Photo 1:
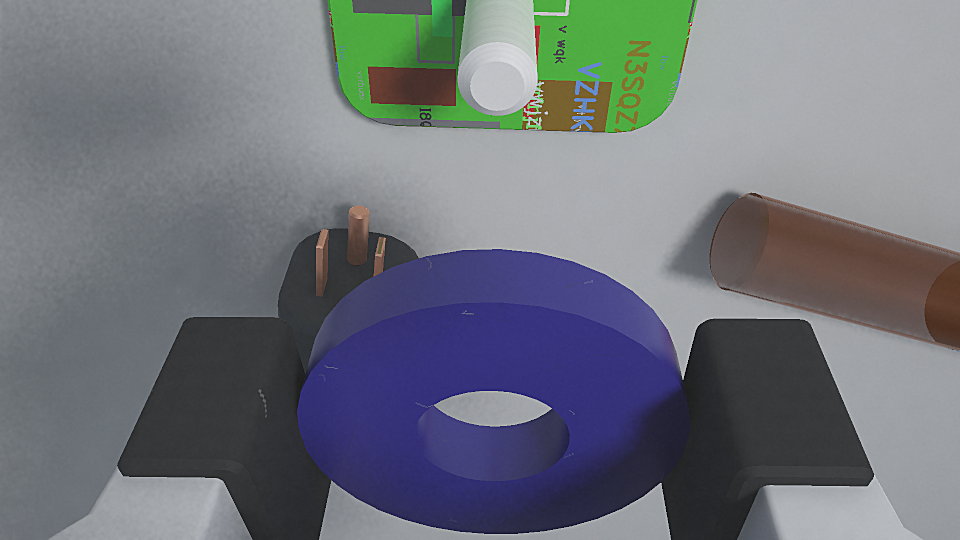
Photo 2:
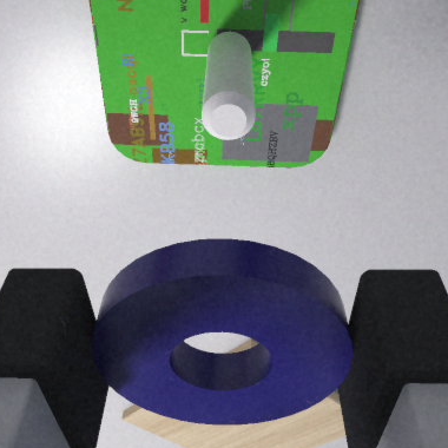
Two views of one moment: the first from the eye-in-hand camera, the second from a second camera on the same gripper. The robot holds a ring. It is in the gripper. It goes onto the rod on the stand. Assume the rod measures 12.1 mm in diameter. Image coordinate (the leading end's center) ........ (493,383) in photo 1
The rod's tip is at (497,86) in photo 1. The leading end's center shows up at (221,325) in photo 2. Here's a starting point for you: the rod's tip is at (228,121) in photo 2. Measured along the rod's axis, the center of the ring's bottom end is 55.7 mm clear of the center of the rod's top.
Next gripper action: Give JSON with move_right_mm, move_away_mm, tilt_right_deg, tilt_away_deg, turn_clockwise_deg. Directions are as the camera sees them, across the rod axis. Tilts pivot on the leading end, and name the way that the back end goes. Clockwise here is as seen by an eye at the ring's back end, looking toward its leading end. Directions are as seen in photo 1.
{"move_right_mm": -0.5, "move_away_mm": 0.0, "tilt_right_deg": 0, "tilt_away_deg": 0, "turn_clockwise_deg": 0}
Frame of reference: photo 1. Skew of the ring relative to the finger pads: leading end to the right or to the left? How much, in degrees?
0°
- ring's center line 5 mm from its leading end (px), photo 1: (492,429)
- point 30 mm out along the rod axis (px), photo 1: (493,210)
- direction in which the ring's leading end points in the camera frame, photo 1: [0.03, -0.67, 0.74]
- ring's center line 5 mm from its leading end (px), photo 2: (221,357)
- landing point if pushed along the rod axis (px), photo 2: (226,120)
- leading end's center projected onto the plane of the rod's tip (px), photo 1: (500,86)
